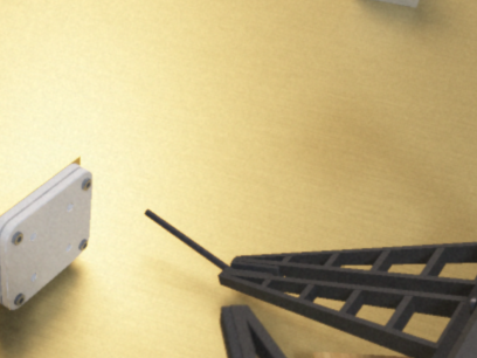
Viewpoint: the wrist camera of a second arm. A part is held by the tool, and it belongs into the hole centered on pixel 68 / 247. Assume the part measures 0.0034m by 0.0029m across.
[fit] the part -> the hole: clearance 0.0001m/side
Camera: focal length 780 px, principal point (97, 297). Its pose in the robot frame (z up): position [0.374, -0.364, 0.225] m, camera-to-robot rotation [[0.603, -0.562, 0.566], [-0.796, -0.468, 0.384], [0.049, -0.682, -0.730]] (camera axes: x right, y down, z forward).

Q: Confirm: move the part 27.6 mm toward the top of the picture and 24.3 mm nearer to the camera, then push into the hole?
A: Not yet. That move goes the wrong way. Tilt the part's tail end 7° toward the top of the picture and 6° nearer to the camera, pivoting on its tip. Move the part 27.6 mm toward the bottom of the picture and 24.3 mm nearer to the camera. Then guide it straight in.
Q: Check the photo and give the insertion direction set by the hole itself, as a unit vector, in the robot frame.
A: [0.00, 1.00, 0.00]
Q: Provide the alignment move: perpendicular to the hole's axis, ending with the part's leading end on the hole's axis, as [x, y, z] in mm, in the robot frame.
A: [-36.7, 0.0, -1.0]
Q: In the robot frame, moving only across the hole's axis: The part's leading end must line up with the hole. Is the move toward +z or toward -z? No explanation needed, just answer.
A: -z
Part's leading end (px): (145, 211)
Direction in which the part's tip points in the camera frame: [-0.76, -0.58, 0.28]
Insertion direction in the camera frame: [-0.80, -0.47, 0.38]
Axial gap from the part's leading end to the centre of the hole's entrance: 11.5 mm
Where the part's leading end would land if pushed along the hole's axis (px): (123, 199)
